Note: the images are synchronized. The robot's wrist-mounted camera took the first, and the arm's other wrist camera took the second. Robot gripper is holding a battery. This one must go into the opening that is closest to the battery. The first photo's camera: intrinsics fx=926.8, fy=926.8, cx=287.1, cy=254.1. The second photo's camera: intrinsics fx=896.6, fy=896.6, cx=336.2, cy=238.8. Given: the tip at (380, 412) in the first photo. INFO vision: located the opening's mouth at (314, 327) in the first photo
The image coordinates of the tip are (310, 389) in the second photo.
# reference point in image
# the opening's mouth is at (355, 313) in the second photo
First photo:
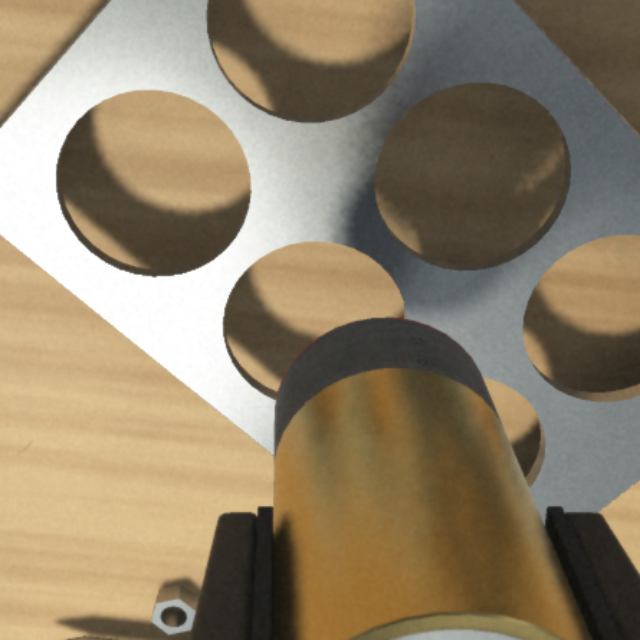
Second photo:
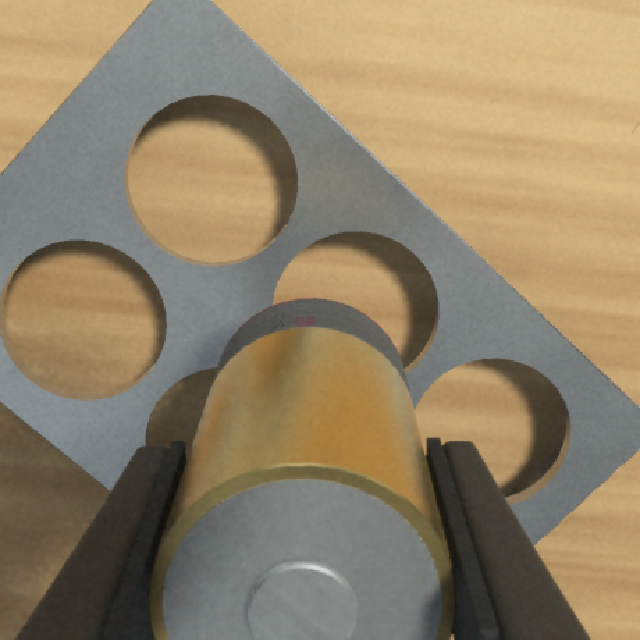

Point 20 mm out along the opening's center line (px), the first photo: (318, 378)
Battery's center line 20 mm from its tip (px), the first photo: (395, 490)
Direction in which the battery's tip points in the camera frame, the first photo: [-0.01, -0.36, 0.93]
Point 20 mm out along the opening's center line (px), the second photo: (359, 344)
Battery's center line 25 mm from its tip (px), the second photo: (308, 454)
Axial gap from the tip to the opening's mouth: 35 mm
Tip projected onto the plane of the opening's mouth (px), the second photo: (312, 325)
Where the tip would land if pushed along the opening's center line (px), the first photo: (362, 315)
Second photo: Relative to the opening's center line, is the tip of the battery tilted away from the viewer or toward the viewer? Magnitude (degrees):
0°
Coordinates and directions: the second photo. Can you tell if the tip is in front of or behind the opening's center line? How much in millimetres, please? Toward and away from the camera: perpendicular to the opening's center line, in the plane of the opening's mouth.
2 mm behind
